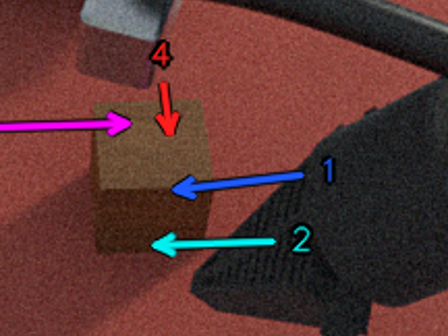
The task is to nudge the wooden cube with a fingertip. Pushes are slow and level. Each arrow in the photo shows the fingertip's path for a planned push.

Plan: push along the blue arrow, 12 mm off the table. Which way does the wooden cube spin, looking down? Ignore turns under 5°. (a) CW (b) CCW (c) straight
c
